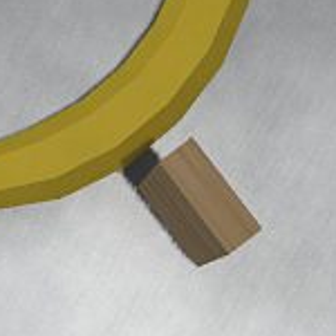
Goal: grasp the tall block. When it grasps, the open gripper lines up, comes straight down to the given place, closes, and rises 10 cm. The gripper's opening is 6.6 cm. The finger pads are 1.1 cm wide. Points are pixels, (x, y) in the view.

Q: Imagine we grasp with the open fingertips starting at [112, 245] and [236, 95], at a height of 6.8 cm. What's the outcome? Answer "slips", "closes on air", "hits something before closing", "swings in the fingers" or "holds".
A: holds
